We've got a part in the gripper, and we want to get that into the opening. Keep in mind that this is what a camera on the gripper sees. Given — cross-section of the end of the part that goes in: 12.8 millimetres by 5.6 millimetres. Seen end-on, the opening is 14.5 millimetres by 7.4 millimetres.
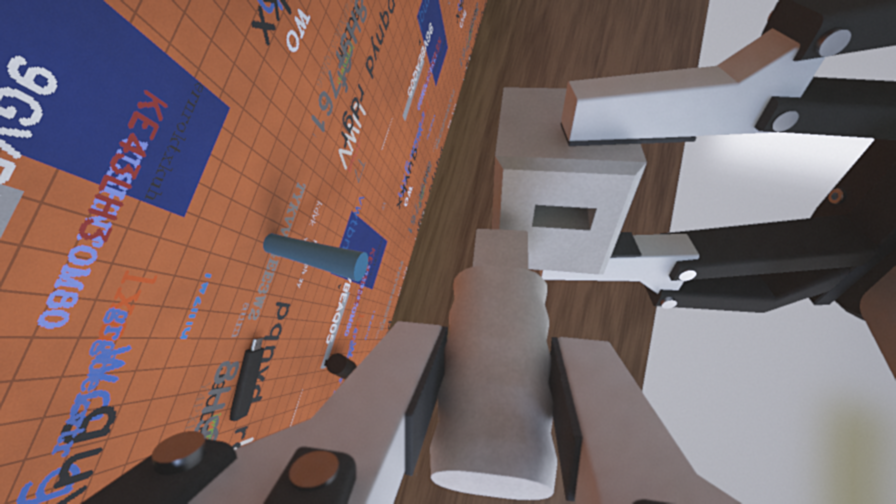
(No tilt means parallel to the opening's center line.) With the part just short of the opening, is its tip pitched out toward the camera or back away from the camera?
Out toward the camera
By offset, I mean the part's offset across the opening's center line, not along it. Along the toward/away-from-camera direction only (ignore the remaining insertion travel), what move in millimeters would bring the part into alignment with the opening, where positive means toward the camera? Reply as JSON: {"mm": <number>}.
{"mm": 3.8}
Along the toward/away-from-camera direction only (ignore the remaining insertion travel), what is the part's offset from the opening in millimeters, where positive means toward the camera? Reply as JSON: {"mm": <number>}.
{"mm": -3.8}
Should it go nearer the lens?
Yes
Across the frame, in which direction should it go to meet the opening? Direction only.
right
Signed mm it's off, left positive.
15.1 mm
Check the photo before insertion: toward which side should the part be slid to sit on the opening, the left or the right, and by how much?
The right, 15.1 mm
